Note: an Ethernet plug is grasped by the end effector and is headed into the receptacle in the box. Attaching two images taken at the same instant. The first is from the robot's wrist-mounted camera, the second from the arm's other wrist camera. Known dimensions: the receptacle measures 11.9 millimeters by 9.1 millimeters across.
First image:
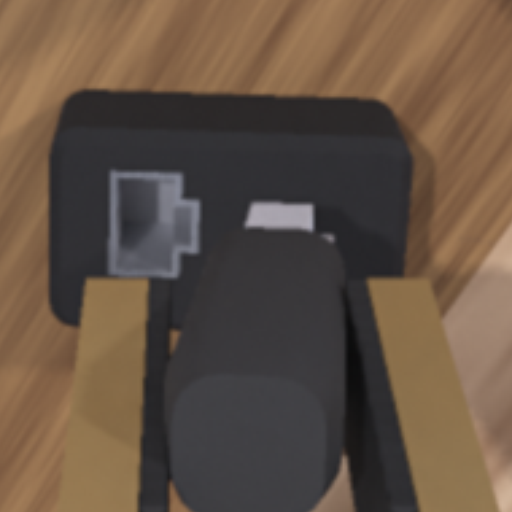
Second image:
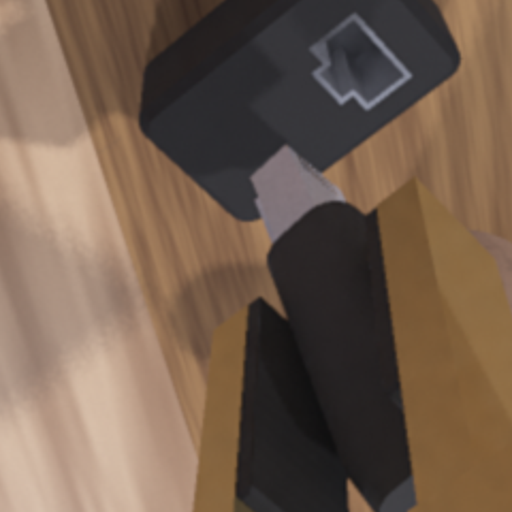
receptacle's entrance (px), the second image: (361, 62)
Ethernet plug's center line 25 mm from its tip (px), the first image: (269, 324)
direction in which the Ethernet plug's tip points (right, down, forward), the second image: [-0.26, -0.49, 0.83]
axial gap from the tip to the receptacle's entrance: 12.7 mm
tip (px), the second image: (295, 182)
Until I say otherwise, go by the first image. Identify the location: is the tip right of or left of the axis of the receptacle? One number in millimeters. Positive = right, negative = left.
+15.5
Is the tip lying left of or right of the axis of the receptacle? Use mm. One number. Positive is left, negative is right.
-15.5
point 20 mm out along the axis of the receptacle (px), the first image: (139, 299)
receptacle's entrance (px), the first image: (145, 225)
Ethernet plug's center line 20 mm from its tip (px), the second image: (337, 274)
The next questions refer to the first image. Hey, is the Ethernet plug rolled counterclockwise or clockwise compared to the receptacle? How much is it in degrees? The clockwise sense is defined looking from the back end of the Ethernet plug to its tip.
2° counterclockwise
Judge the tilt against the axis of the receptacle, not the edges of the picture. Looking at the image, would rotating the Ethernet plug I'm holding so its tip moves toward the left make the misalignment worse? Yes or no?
No
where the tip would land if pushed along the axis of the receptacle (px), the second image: (289, 135)
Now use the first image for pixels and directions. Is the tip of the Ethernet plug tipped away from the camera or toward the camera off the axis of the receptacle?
away
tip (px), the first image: (281, 255)
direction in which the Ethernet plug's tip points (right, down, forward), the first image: [0.11, -0.14, 0.98]
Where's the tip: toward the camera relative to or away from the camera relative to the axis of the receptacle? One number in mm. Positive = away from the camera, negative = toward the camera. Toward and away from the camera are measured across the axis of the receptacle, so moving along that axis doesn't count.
-1.2
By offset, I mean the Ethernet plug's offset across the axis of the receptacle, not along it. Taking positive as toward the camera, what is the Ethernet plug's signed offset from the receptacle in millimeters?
+1.2 mm
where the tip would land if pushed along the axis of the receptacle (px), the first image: (275, 211)
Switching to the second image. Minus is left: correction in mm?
12.3 mm
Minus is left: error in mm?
-12.3 mm
